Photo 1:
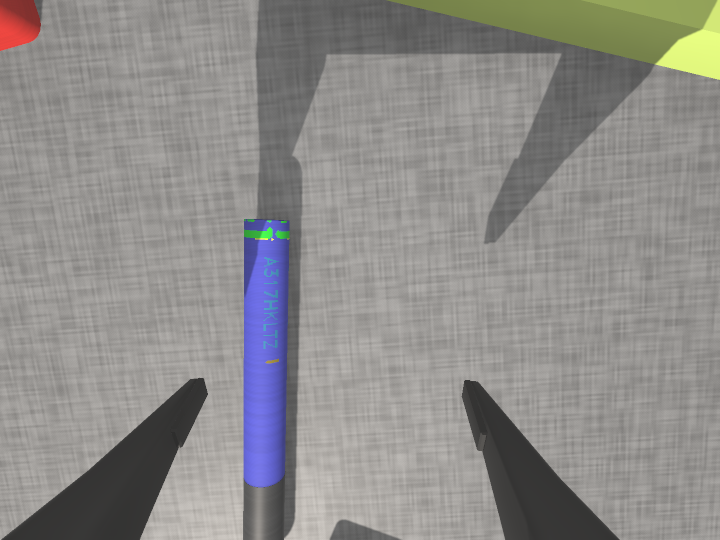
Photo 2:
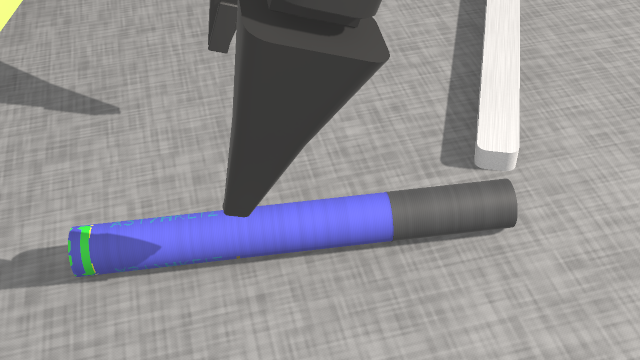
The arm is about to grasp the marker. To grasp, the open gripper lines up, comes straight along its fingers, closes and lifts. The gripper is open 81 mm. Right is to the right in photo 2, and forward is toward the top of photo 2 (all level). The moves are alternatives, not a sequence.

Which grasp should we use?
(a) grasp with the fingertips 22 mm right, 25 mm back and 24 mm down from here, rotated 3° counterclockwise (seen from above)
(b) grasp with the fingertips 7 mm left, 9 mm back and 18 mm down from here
(a)
